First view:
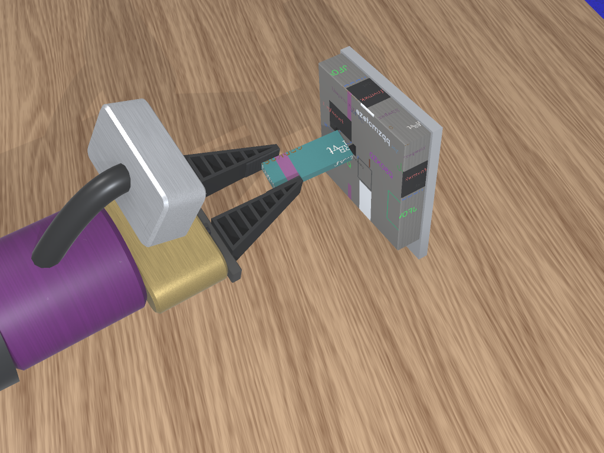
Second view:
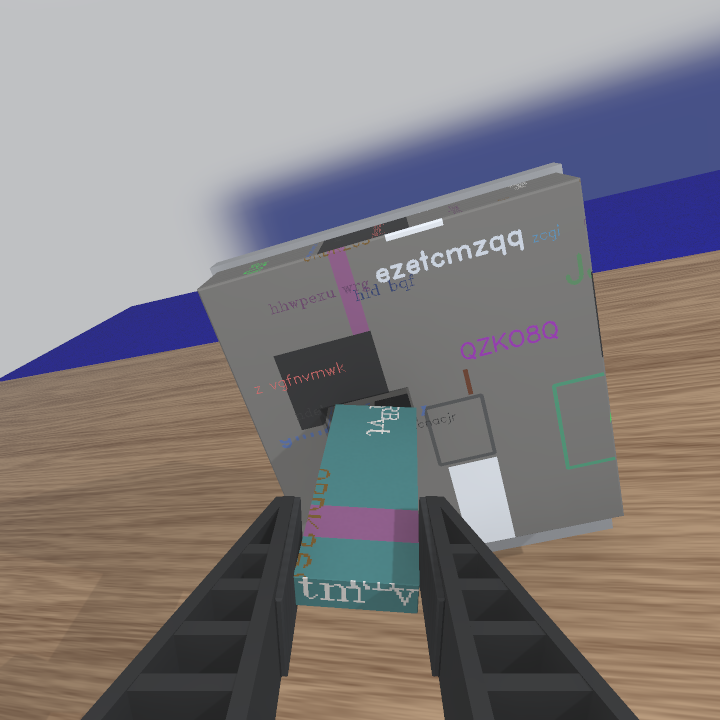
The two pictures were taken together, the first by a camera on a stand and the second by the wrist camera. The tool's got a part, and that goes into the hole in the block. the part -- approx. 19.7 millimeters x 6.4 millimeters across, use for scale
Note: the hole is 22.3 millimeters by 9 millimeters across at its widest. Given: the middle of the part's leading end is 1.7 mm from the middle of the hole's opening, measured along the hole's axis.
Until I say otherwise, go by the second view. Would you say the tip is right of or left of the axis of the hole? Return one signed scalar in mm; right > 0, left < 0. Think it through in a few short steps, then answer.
Tip at (375, 416), hole at (367, 415)
Gap along the axis ≈ 1.7 mm
Pushed straight in, it lands at (375, 413)
Its miss has a component of 8.2 px right
Scale that way ≈ 3.99 px/mm
Offset = 8.2 / 3.99 = 2.1 mm
So: 2.1
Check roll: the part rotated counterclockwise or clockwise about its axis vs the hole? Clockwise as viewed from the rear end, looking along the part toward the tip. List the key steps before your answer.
Across its tip, its midline runs from (336, 415) to (415, 418)
Matched to the hole, that would run from (338, 424) to (414, 408)
So it's rolled about 16° clockwise
So: Clockwise
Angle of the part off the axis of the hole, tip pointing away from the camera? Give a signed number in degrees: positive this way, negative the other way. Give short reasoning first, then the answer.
Tip at (375, 416)
50 mm back along its center line: (357, 580)
If it were straight, that would be at (372, 569)
The difference has a component of 12.3 px away from the camera
At about 4.7 px/mm, that's 12.3 / 4.7 = 2.6 mm
Its rear end leans asin(2.6 / 50) = 3° that way, so its tip points toward the camera
So: -3
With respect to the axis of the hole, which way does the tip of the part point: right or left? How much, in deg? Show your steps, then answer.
Tip at (375, 416)
50 mm back along its center line: (357, 580)
If it were straight, that would be at (372, 569)
The difference has a component of 14.6 px left
At about 6.18 px/mm, that's 14.6 / 6.18 = 2.4 mm
Its rear end leans asin(2.4 / 50) = 3° that way, so its tip points right
So: Right, 3 degrees
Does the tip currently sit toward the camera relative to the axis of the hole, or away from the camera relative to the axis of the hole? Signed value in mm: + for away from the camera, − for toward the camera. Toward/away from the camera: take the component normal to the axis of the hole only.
-0.6
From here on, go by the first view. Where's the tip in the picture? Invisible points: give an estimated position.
(344, 144)
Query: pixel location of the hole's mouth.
(345, 141)
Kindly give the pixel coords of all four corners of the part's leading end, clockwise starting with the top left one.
(337, 129), (353, 154), (352, 159), (336, 135)
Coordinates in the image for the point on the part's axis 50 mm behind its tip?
(272, 176)
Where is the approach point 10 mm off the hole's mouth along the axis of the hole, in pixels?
(331, 148)
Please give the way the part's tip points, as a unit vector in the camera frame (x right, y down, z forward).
[0.88, -0.41, 0.25]
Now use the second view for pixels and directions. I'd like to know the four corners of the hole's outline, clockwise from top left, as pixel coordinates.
(319, 410), (406, 389), (415, 420), (330, 440)
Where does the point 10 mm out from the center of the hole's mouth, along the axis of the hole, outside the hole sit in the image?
(366, 436)
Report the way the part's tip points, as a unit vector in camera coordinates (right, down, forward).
[0.09, -0.44, 0.90]
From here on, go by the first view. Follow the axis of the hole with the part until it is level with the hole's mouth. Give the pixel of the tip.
(347, 143)
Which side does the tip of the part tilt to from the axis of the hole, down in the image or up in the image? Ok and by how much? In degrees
Down, 1 degree
